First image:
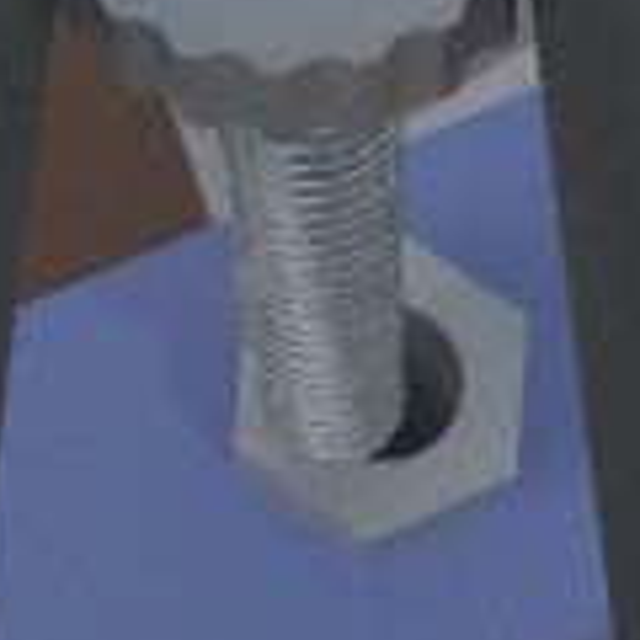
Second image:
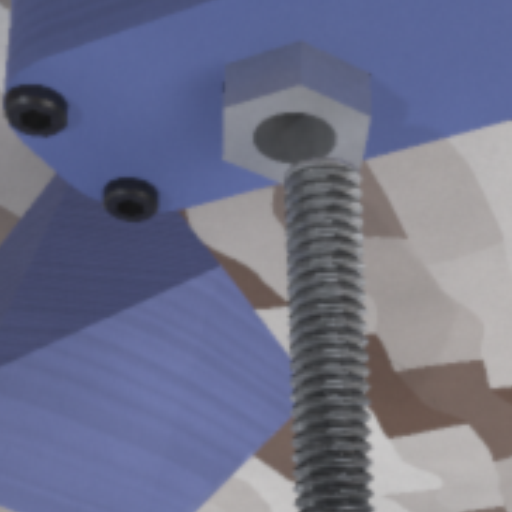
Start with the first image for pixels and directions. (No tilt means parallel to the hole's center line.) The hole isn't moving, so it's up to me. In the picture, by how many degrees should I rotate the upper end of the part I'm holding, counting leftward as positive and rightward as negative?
-3°

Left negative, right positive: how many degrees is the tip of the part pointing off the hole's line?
3°

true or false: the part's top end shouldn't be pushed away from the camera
true

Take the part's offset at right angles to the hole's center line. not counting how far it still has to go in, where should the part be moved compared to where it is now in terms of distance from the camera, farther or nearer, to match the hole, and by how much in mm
farther, 3 mm

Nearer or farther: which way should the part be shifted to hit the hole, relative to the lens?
Farther

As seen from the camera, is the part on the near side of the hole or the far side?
near

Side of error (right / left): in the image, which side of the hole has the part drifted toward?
Left
